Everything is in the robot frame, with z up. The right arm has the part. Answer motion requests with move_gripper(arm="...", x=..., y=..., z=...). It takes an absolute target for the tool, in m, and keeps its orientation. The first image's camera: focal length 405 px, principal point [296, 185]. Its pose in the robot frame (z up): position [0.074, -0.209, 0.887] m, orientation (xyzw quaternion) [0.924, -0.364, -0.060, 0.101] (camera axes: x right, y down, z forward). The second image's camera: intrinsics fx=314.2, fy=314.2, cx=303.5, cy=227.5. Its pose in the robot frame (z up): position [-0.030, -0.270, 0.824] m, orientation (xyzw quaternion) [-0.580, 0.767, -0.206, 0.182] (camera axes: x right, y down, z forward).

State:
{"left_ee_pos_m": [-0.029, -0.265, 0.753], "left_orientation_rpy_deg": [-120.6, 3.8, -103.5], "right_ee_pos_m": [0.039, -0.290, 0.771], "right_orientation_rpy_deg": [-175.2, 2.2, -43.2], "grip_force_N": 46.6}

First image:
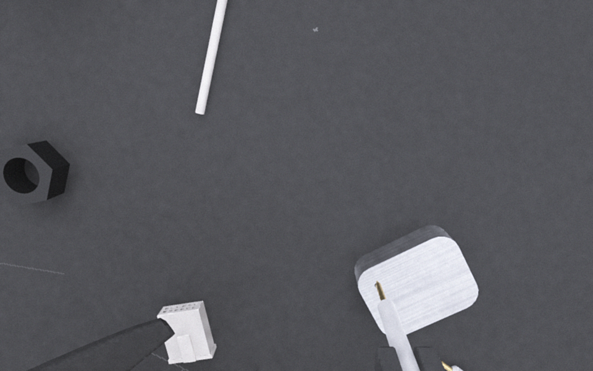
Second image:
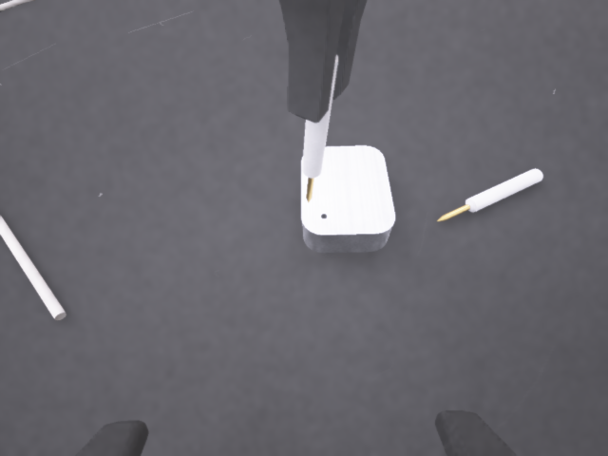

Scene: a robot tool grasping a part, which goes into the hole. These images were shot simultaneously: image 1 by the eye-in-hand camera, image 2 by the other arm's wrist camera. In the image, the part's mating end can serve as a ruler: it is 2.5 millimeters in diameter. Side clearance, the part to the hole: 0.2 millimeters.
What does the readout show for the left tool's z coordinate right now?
0.753 m
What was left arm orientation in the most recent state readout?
[-120.6, 3.8, -103.5]
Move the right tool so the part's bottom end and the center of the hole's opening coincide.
move_gripper(arm="right", x=0.036, y=-0.296, z=0.763)
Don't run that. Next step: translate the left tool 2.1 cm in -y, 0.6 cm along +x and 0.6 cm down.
move_gripper(arm="left", x=-0.023, y=-0.286, z=0.747)
